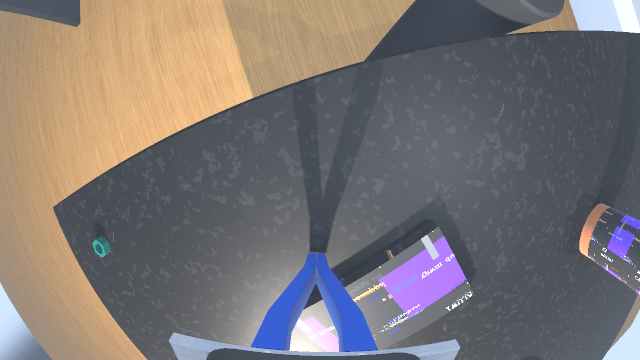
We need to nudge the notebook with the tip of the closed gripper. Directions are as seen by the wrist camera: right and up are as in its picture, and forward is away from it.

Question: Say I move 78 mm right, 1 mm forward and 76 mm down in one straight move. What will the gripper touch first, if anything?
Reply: The notebook
